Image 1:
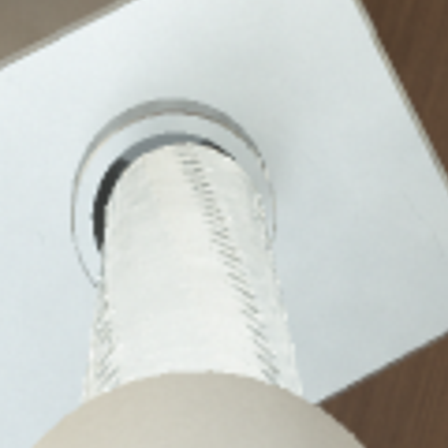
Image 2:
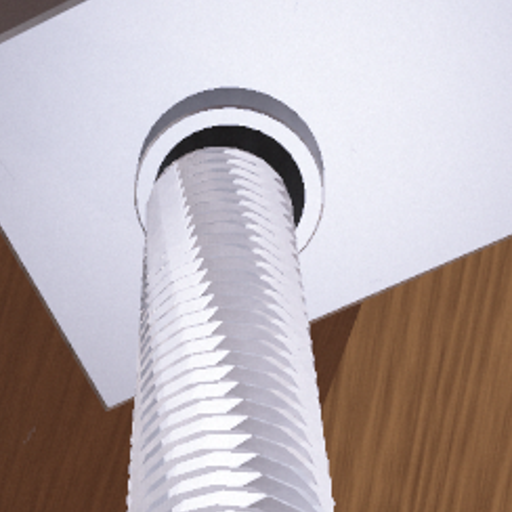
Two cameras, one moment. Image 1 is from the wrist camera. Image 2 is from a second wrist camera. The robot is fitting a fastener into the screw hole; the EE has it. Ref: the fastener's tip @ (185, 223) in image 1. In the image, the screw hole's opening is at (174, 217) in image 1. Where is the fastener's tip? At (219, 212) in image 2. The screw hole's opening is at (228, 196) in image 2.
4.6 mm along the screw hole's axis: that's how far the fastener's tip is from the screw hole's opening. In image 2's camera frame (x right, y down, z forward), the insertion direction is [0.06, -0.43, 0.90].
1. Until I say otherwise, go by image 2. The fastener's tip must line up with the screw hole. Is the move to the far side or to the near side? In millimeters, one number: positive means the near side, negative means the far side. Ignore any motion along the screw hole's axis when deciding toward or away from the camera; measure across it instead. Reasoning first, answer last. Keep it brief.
Image 2: leading end at (219, 212), screw hole at (228, 196)
Image 1: leading end at (185, 223), screw hole at (174, 217)
Let g be the gap along the axis, d the offset away from image 2's camera, and s the offset to the right in image 2
s ≈ -1.2 mm
In image 2 it looks 2.2 mm out along the axis: 0.37 g + 0.93 d + 0.01 s = 2.2
In image 1 it looks 0.9 mm out along the axis: 0.25 g - 0.94 d - 0.24 s = 0.9
Solving: g = 4.6 mm, d = 0.6 mm
Answer: 0.6
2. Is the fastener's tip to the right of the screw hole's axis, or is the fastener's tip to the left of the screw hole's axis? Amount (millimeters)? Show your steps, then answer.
Leading end at (219, 212), screw hole at (228, 196)
Gap along the axis ≈ 4.6 mm
Pushed straight in, it lands at (220, 199)
Its miss has a component of 8.6 px left
Scale that way ≈ 7.37 px/mm
Offset = 8.6 / 7.37 = 1.2 mm
Answer: 1.2 mm left
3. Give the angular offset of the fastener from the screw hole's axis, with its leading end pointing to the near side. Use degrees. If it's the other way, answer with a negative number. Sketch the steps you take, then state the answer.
If it were straight, the fastener would be seen about 22° from end-on
It's seen about 23° from end-on
Its rear end leans 23 - 22 = 1° to the far side, so its leading end points to the near side
Answer: 1
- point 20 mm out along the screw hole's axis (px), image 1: (182, 263)
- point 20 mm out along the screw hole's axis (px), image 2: (224, 255)
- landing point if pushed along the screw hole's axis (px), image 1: (183, 213)
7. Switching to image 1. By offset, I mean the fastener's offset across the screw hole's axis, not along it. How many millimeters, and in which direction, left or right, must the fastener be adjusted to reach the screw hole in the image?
1.2 mm, left
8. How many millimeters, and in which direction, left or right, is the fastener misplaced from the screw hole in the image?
1.2 mm, right
